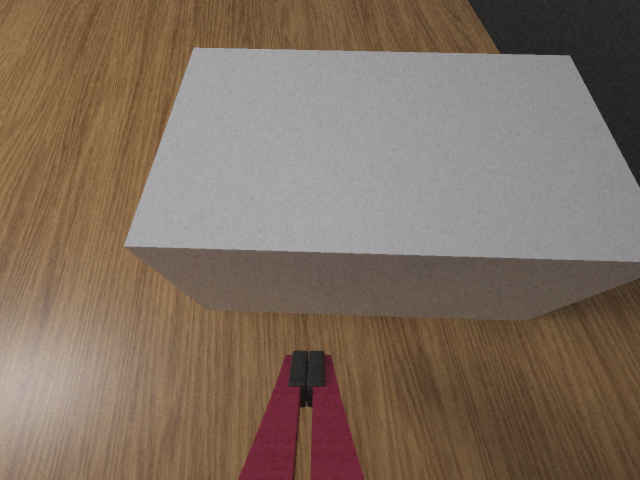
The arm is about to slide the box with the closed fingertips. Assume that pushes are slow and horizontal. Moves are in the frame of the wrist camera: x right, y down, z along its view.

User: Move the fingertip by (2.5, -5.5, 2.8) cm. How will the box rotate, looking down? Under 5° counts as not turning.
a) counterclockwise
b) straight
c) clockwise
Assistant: b

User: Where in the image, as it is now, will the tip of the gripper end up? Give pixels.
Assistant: (361, 226)

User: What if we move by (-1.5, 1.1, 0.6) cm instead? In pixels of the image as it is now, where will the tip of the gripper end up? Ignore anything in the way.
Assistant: (273, 380)

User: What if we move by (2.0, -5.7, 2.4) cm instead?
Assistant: (351, 222)
